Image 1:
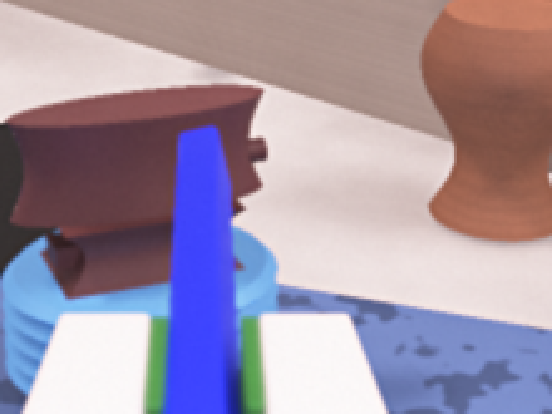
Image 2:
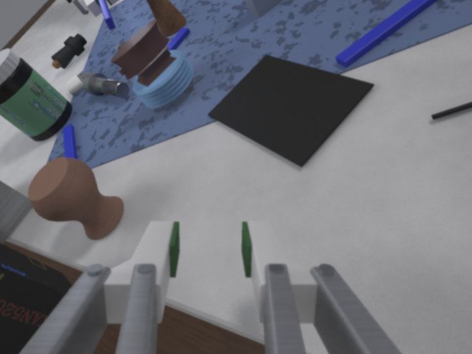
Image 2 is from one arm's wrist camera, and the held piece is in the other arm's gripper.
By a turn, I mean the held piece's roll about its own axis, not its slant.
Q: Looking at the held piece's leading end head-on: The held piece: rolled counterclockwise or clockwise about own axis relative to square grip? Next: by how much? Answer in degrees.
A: clockwise, 13 degrees

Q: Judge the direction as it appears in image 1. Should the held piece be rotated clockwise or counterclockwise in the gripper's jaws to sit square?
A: clockwise

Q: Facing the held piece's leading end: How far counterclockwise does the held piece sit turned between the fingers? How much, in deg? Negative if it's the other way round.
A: -13

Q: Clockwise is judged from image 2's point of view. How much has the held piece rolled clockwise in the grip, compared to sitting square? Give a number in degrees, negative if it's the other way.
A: 13
